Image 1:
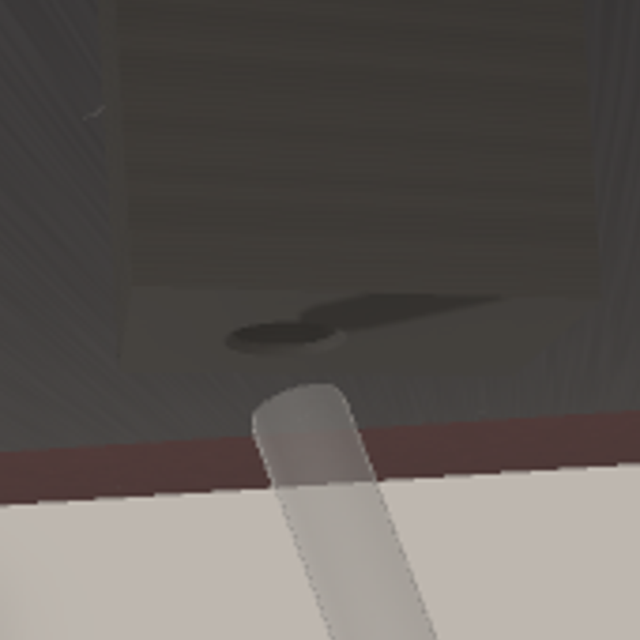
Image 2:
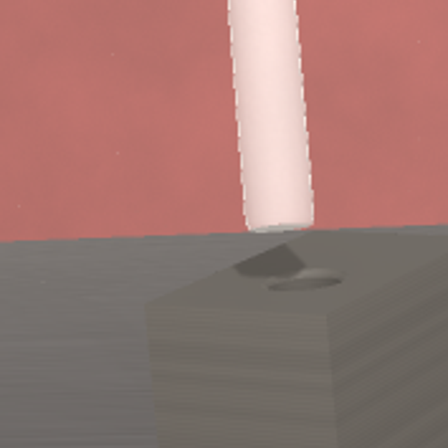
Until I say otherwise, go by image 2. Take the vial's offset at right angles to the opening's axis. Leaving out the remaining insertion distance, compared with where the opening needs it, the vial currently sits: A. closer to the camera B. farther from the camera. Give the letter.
B

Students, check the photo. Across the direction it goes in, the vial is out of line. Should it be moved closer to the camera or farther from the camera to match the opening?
Closer

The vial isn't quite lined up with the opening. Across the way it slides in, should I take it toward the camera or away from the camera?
toward

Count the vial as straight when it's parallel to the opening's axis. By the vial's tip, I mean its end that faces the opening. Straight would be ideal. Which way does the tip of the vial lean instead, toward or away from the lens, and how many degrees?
Toward the lens, 18°

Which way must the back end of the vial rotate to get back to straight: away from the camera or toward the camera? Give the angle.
Toward the camera, 18°

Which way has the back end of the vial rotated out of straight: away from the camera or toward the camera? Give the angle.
Away from the camera, 18°

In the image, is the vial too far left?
Yes

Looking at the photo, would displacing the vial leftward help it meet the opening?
No
